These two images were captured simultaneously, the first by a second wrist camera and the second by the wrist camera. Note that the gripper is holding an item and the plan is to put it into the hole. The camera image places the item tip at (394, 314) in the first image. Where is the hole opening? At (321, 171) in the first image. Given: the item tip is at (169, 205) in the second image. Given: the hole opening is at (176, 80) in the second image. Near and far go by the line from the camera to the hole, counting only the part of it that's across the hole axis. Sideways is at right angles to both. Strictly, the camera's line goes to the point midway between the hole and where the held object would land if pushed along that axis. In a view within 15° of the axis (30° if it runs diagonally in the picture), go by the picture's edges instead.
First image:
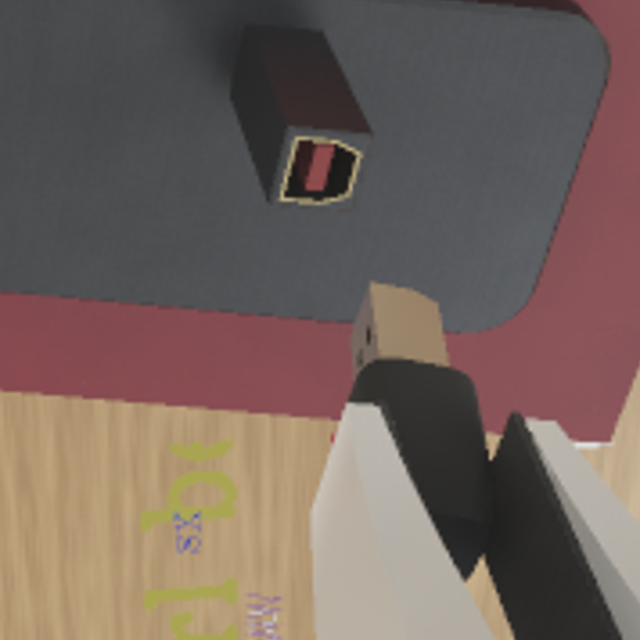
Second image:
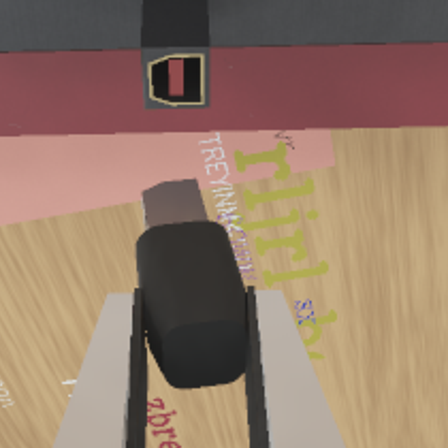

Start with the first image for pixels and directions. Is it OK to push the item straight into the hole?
Not yet. Swing the item's rear end 11 degrees right and 2 degrees closer to the camera, pivoting on its tip. Move the item 1.2 mm left. Then slide it straight in.
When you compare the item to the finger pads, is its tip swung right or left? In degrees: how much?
8 degrees right
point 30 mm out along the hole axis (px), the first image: (387, 329)
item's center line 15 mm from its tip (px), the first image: (410, 424)
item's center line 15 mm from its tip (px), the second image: (185, 274)
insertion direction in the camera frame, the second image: [-0.01, -0.68, 0.73]
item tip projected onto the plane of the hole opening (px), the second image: (170, 84)
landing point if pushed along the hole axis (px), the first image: (330, 166)
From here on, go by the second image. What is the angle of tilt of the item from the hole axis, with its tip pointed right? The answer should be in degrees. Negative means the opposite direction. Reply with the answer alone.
-8
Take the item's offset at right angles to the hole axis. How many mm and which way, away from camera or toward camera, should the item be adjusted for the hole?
0.8 mm toward the camera.
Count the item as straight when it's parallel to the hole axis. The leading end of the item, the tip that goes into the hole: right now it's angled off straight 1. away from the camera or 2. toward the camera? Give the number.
1
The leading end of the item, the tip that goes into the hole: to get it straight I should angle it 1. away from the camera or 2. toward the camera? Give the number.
2
